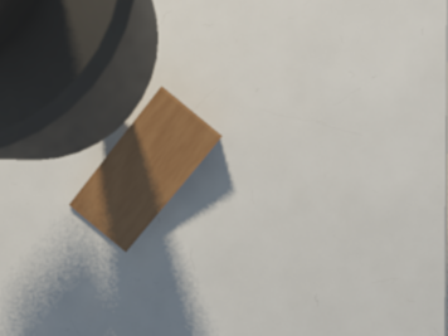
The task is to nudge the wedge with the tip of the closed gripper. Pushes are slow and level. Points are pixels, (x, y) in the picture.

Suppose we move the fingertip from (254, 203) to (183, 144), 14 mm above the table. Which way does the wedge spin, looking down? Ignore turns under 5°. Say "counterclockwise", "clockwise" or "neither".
counterclockwise
